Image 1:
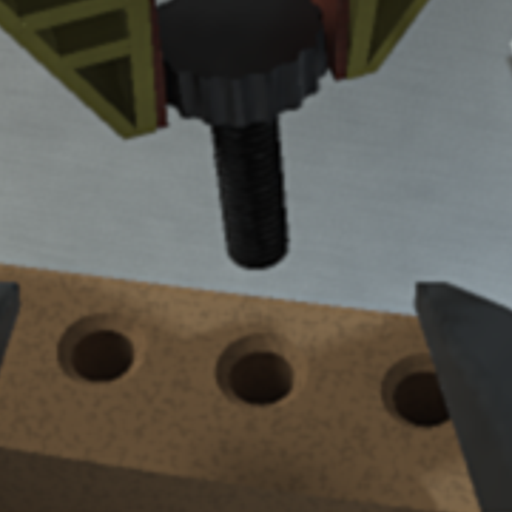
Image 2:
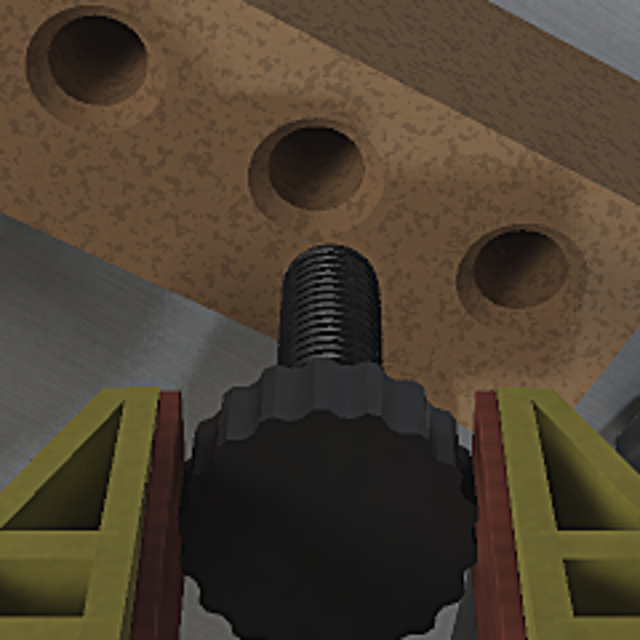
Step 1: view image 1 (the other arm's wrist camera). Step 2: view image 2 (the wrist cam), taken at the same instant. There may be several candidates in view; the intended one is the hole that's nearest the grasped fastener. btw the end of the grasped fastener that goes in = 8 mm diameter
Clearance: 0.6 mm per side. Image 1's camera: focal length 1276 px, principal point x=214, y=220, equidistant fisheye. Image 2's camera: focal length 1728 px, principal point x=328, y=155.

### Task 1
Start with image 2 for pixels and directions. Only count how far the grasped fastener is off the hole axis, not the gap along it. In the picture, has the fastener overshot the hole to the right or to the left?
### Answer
It has overshot to the right.
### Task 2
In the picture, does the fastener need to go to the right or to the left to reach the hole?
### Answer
It needs to go to the left.
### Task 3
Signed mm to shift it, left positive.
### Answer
1.4 mm
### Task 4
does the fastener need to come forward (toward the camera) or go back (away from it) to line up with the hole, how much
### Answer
back, 2.8 mm
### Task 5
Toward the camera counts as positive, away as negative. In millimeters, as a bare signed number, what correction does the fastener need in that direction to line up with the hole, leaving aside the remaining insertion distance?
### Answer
-2.8
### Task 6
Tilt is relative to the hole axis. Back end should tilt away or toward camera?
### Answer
away
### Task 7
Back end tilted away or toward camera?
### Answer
toward
